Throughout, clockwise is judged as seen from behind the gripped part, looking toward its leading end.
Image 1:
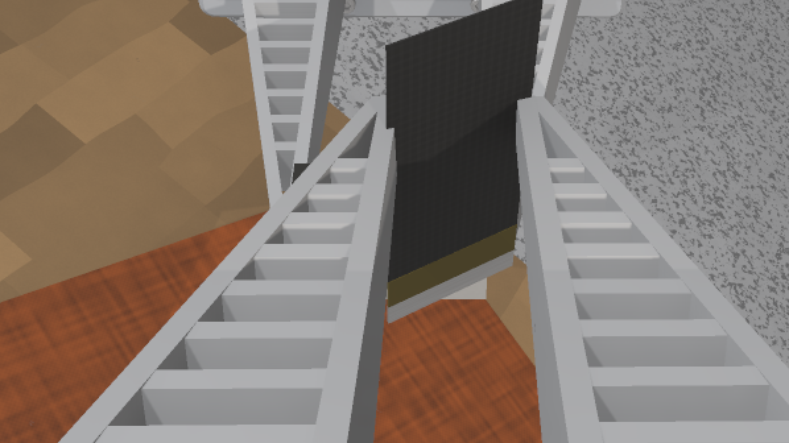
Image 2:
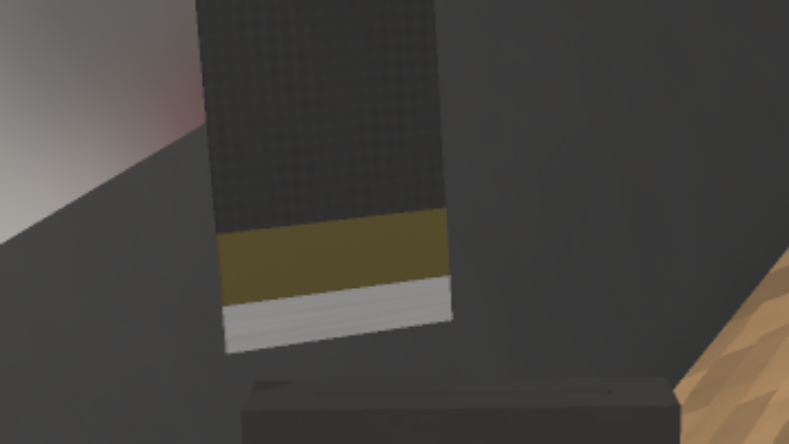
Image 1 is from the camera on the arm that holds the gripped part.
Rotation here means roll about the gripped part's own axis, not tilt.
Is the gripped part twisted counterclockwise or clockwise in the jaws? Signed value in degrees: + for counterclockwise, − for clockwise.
31
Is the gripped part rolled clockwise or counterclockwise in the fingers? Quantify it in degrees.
Counterclockwise, 31°
